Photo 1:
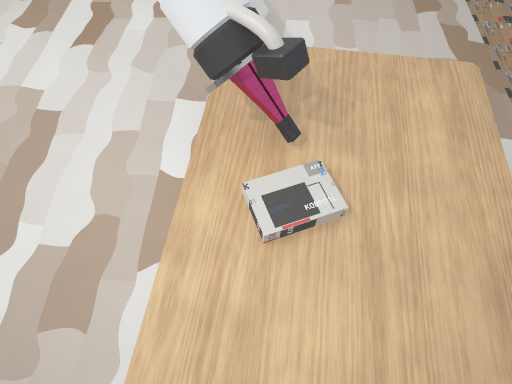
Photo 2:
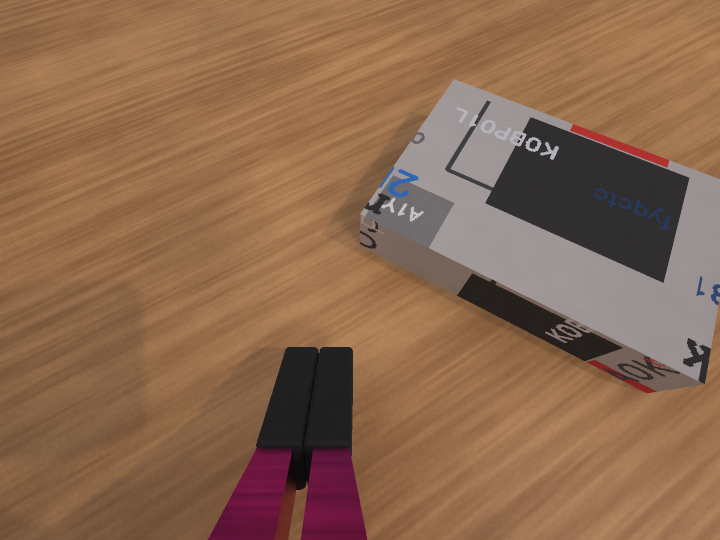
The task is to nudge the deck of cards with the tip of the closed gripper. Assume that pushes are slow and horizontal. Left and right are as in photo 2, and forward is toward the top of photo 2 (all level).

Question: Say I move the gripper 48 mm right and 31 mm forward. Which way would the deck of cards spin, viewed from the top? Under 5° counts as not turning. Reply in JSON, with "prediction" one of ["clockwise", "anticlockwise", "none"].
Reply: {"prediction": "none"}
